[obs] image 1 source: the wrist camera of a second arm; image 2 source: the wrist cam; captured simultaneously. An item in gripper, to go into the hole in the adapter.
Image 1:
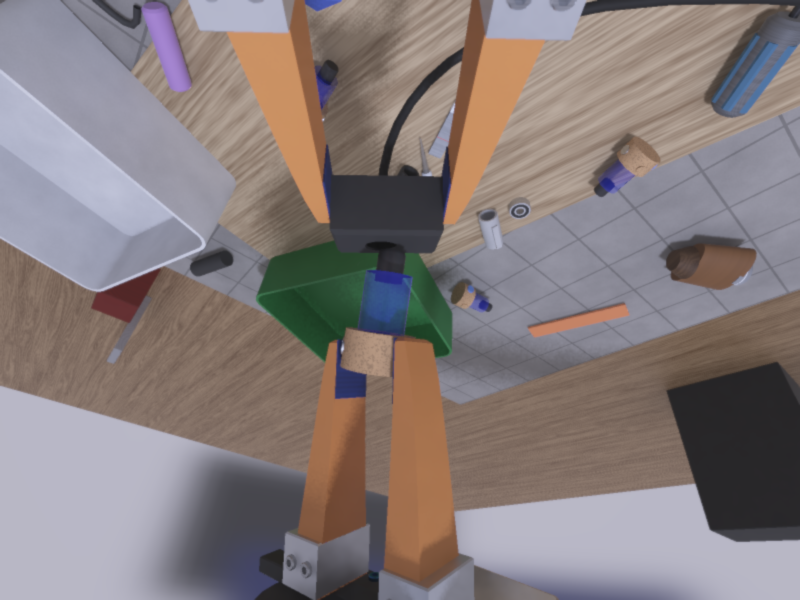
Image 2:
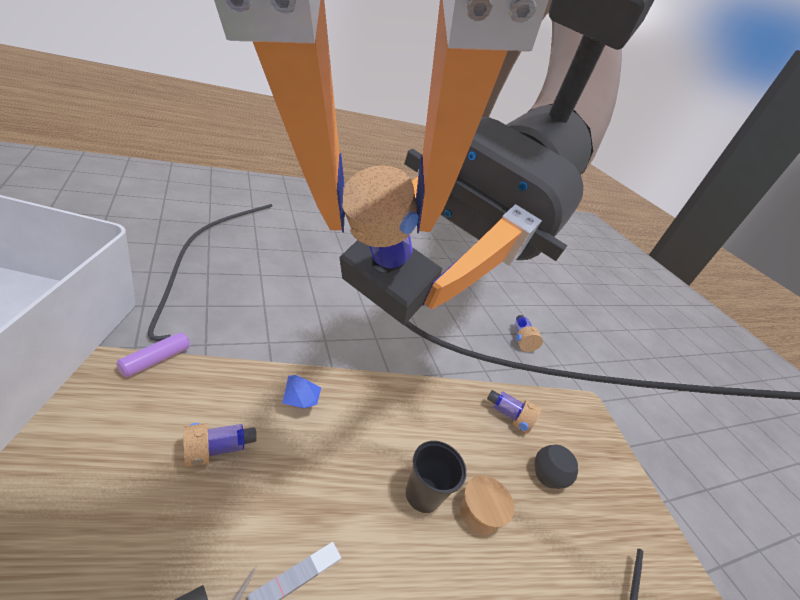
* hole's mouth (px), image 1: (381, 246)
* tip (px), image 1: (392, 251)
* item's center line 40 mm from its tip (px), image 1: (376, 362)
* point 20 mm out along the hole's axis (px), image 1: (380, 300)
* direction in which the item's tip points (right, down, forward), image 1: [0.14, -0.99, 0.04]
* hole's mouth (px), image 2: (384, 260)
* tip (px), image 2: (394, 260)
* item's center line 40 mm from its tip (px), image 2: (378, 198)
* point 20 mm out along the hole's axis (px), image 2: (386, 233)
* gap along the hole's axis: 0.2 cm
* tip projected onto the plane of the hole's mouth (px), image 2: (394, 263)
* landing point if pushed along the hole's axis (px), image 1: (392, 245)
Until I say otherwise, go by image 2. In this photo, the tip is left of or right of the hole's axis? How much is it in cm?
right, 0.4 cm
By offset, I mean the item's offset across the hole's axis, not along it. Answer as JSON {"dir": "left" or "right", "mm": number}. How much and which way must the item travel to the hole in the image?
{"dir": "left", "mm": 4}
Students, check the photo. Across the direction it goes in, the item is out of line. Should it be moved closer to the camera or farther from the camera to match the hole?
Farther
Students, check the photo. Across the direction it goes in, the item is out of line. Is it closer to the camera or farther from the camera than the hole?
Closer
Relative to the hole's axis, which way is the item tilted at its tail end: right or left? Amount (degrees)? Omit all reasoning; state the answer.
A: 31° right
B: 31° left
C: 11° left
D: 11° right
C
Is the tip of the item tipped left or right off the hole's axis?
right
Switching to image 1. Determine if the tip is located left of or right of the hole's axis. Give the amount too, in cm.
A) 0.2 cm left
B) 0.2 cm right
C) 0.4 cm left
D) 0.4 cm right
D
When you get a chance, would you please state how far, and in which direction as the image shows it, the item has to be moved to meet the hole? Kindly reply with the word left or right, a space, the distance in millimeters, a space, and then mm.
left 4 mm
